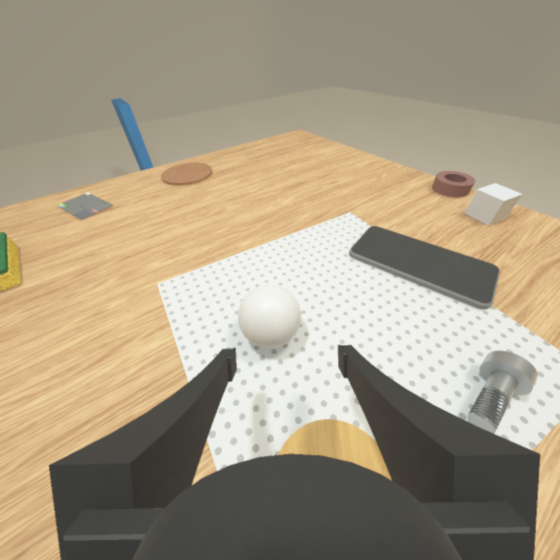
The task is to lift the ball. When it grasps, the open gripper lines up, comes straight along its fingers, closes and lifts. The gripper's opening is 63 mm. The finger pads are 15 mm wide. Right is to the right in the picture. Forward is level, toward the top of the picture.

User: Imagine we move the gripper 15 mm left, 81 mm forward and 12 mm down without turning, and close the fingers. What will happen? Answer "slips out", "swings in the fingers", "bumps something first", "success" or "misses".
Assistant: slips out
